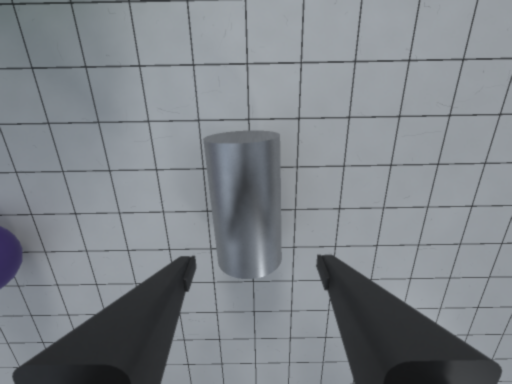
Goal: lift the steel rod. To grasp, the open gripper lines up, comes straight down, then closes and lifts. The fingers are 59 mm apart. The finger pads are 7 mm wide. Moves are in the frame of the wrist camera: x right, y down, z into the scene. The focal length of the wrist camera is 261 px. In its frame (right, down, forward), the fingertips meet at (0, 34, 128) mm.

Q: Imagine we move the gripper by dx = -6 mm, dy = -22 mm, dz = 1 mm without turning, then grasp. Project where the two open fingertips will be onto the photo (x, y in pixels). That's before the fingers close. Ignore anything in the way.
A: (183, 217) and (303, 216)

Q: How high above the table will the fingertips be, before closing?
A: 36 mm

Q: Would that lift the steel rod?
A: No.
